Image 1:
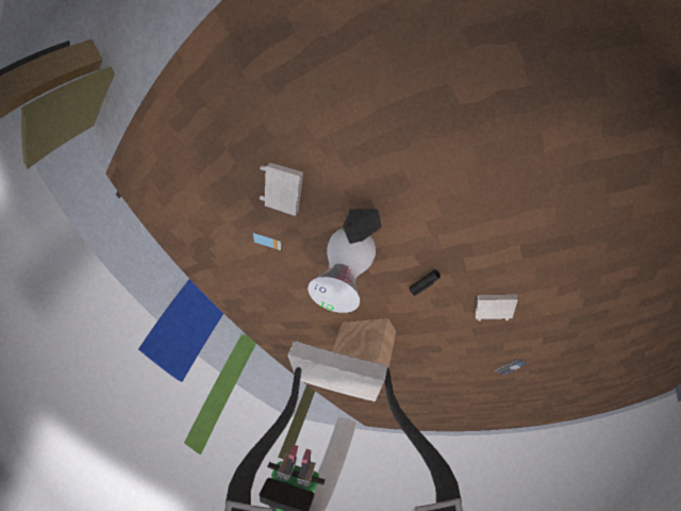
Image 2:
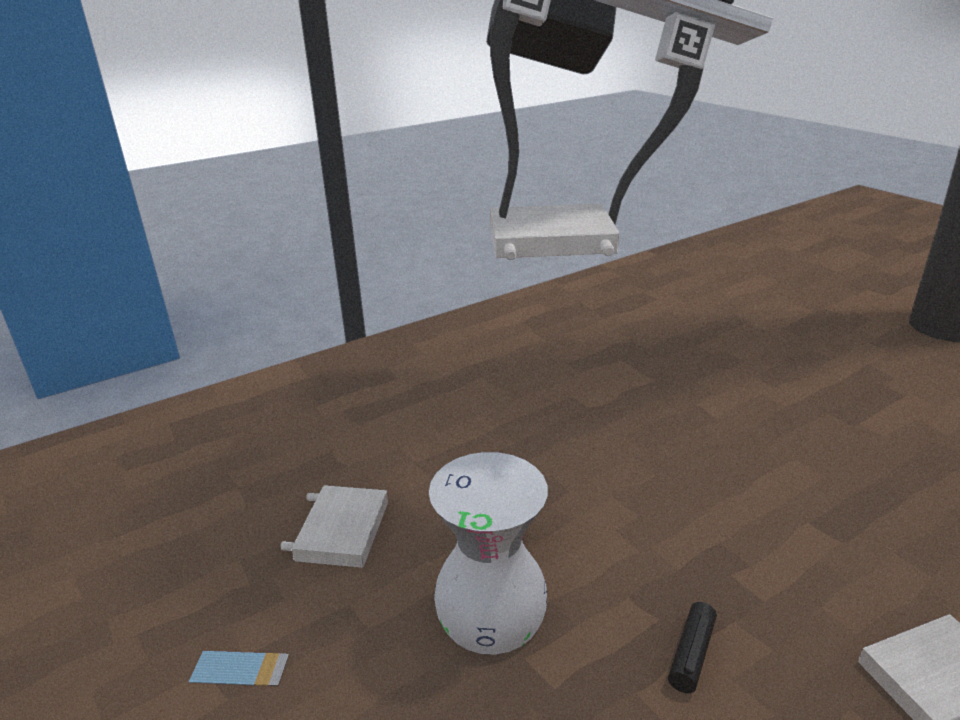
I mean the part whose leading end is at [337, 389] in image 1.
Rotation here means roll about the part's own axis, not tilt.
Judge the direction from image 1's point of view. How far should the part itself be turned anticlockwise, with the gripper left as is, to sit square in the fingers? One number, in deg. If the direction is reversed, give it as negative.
+17

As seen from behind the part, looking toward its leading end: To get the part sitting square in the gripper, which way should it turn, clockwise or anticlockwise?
Anticlockwise
